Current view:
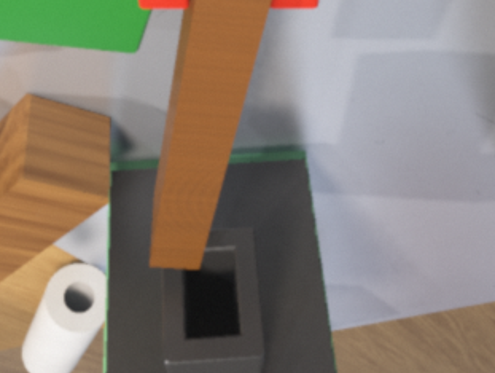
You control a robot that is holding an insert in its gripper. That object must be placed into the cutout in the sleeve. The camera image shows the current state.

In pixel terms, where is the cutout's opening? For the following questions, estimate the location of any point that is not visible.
(211, 291)
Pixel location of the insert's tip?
(175, 230)
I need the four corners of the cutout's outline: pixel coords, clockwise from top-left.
(183, 251), (234, 248), (240, 334), (185, 337)
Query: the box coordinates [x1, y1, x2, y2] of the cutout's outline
[183, 248, 240, 337]
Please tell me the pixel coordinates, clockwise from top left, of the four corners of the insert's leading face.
(154, 193), (200, 197), (198, 269), (149, 266)
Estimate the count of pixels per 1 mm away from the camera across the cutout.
3.8
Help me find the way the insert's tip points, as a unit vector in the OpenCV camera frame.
[-0.14, 0.70, 0.70]
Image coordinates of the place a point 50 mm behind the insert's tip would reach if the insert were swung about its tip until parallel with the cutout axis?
(163, 143)
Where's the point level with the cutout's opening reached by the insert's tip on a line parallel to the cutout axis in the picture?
(177, 242)
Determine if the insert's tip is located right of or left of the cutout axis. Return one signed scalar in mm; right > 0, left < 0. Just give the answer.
-7.7
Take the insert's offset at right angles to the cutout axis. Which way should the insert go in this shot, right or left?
It should go right.
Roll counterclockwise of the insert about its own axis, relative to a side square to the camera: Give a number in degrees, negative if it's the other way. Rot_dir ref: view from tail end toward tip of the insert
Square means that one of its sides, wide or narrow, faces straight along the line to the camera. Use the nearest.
9
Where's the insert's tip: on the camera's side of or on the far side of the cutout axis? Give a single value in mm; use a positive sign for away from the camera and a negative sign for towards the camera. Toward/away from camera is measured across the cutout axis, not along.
14.5
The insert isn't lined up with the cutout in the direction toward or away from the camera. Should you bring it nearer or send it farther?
Nearer
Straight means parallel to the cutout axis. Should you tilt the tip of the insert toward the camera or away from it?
away
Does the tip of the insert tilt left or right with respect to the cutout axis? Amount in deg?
Left, 9 deg
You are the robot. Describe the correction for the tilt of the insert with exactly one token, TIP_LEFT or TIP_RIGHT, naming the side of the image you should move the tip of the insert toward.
TIP_RIGHT
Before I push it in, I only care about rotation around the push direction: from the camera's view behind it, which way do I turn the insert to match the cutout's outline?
Counterclockwise
